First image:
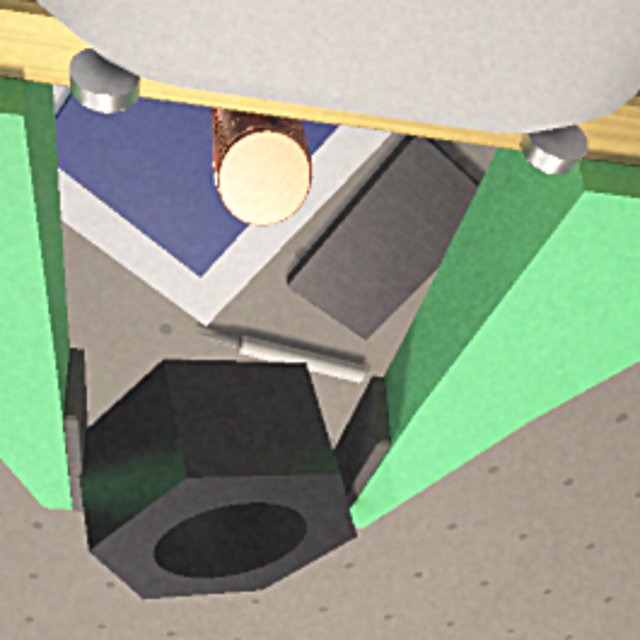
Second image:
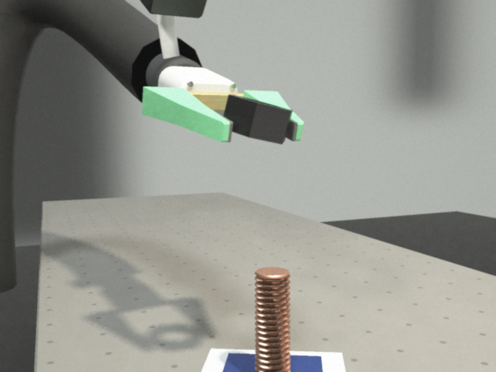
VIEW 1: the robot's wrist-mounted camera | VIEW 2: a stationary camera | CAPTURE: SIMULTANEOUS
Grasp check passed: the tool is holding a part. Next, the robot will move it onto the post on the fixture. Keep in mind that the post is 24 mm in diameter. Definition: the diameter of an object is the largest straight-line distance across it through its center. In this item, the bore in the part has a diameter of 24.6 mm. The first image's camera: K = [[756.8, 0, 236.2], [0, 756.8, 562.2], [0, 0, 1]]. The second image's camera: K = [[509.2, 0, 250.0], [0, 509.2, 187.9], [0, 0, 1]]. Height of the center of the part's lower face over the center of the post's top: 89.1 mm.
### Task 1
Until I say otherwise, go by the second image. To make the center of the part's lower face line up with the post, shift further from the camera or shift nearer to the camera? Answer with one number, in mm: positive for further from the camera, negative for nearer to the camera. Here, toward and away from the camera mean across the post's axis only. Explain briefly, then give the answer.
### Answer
The second image: leading end at (253, 134), post at (272, 271)
The first image: leading end at (207, 437), post at (264, 180)
Let g be the gap along the axis, d the offset away from the second image's camera, and s the offset to the right in the second image
s ≈ -11.5 mm
In the second image it looks 83.0 mm out along the axis: 0.97 g + 0.26 d = 83.0
In the first image it looks -16.1 mm across the axis (right is positive): 0.75 d + 0.66 s = -16.1
Solving: g = 88.6 mm, d = -11.3 mm
So: 11.3

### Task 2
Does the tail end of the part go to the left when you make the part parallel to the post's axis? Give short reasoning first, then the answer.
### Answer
Leading end at (253, 134)
20 mm back along its center line: (261, 103)
If it were straight, that would be at (253, 102)
The difference has a component of 8.5 px to the right
At about 1.64 px/mm, that's 8.5 / 1.64 = 5.2 mm
Its tail end leans asin(5.2 / 20) = 15° that way, so its leading end points to the left
So: yes

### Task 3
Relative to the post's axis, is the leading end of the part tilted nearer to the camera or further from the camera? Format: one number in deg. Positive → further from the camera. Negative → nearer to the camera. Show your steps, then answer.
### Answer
If it were straight, the part would be seen about 90° from end-on
It's seen about 84° from end-on
Its tail end leans 90 - 84 = 6° nearer to the camera, so its leading end points further from the camera
So: 6
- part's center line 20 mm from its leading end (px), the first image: (230, 541)
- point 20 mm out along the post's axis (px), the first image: (271, 221)
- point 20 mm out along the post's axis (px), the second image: (272, 241)
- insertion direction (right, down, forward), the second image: [0.01, 0.99, 0.10]
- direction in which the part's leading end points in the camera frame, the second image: [-0.25, 0.95, 0.20]
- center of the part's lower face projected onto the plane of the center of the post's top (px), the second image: (254, 276)
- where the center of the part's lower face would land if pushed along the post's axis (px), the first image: (198, 190)

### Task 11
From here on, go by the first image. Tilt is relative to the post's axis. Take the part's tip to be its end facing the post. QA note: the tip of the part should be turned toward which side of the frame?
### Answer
Right
